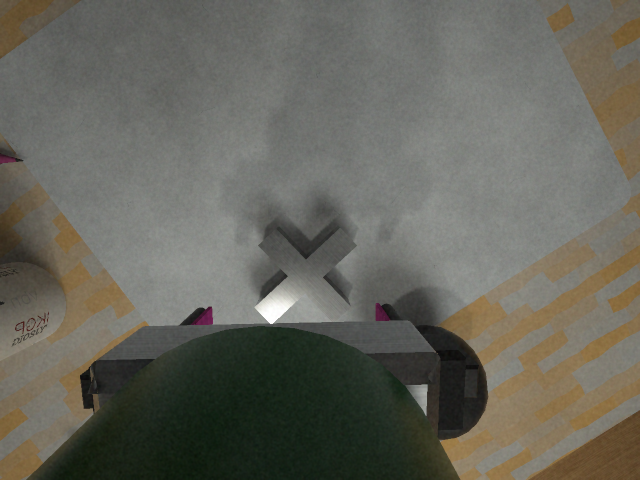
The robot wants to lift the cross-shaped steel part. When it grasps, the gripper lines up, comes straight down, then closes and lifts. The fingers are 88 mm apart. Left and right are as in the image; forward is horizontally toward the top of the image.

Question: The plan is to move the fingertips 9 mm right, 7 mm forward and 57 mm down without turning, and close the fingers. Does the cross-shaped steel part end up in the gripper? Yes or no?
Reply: Yes

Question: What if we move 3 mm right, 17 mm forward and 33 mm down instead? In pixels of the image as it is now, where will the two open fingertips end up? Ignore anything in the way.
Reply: (232, 271) and (369, 268)

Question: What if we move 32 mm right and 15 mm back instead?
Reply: (272, 341) and (431, 337)

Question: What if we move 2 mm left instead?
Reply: (208, 315) and (371, 311)

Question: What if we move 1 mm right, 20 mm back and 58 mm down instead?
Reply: (241, 312) and (360, 309)
